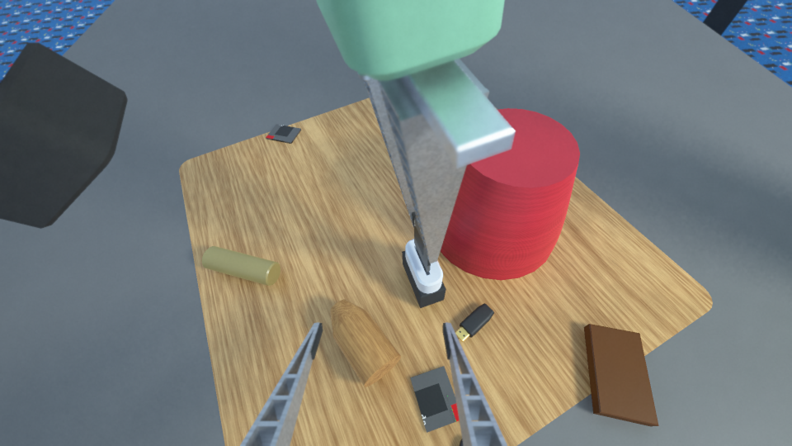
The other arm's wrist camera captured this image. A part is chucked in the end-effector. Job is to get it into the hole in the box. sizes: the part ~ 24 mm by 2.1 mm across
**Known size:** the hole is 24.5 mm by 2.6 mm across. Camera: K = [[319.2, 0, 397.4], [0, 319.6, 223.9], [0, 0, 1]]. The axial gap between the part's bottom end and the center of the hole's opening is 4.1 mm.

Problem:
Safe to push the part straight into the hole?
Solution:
Yes. It's lined up and straight, so slide it straight in.

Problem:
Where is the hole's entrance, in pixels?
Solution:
(421, 259)

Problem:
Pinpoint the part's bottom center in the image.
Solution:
(421, 256)

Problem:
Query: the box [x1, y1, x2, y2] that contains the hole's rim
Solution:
[413, 244, 430, 275]

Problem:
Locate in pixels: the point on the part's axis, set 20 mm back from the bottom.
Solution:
(422, 241)

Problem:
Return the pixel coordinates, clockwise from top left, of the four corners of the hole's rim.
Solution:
(413, 246), (417, 244), (430, 274), (426, 275)

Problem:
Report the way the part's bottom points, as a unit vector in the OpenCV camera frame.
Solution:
[0.04, 0.56, 0.83]

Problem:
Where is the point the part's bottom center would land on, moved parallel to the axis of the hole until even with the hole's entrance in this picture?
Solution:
(421, 259)
